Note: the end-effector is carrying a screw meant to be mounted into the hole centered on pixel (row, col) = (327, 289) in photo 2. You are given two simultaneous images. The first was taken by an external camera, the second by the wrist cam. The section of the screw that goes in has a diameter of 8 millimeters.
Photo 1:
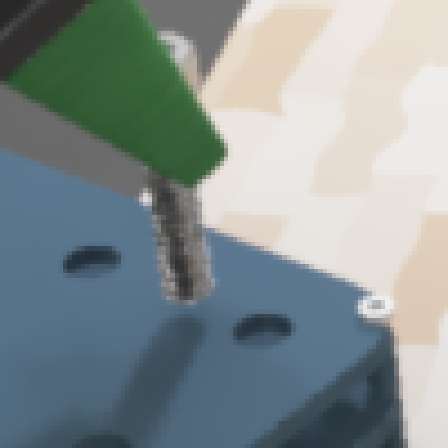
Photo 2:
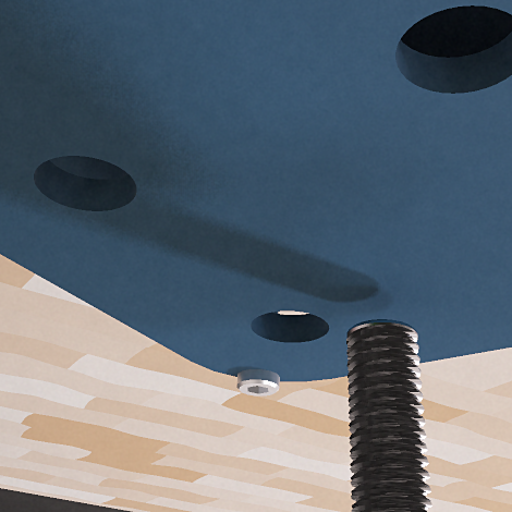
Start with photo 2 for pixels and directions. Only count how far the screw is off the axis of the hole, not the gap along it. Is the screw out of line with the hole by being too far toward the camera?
Yes

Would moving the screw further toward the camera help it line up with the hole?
No

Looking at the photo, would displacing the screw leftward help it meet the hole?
Yes

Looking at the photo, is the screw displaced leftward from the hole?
No
